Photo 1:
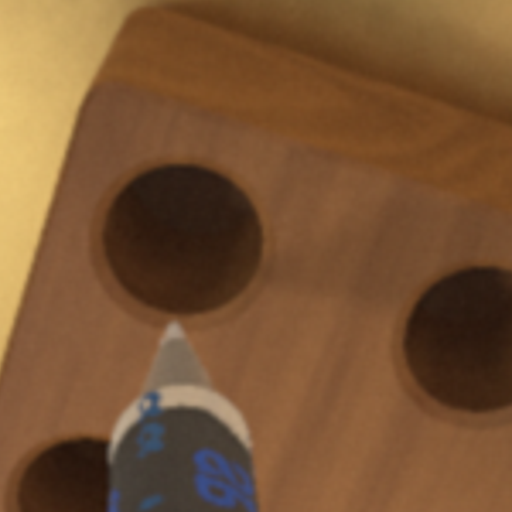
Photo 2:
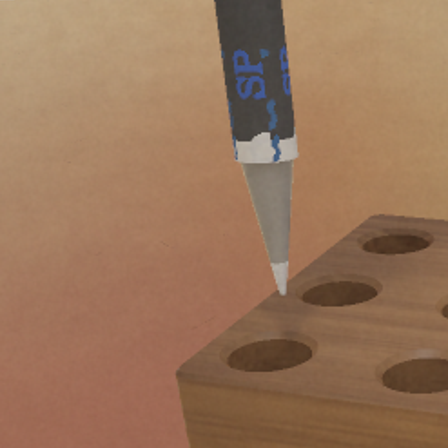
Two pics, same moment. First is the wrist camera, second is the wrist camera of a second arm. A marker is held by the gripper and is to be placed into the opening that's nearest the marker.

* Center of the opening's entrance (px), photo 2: (269, 350)
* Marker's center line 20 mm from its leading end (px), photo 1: (178, 403)
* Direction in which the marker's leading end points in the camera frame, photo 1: [0.09, -0.34, 0.93]
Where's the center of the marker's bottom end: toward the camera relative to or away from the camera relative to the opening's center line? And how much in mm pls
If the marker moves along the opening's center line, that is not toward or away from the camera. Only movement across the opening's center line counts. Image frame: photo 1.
4.6 mm away
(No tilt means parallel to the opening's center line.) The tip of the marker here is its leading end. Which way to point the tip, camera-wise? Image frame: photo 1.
Toward the camera.
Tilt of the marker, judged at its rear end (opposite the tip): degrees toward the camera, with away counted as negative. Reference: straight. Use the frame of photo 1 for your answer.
2°
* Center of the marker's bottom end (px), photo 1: (174, 328)
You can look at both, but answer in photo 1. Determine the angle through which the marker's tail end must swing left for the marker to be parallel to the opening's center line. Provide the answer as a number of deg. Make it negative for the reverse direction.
6
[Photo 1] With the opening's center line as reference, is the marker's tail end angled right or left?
Right
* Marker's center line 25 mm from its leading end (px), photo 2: (269, 182)
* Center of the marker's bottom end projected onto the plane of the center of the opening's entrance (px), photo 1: (184, 282)
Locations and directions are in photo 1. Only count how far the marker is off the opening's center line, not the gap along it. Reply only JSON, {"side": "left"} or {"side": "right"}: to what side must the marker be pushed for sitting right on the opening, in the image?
{"side": "left"}
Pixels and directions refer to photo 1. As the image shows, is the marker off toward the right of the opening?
Yes
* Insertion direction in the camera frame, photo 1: [0.20, -0.36, 0.91]
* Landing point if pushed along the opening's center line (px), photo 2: (290, 349)
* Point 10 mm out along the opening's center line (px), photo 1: (174, 275)
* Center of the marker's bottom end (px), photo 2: (283, 294)
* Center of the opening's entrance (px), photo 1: (181, 245)
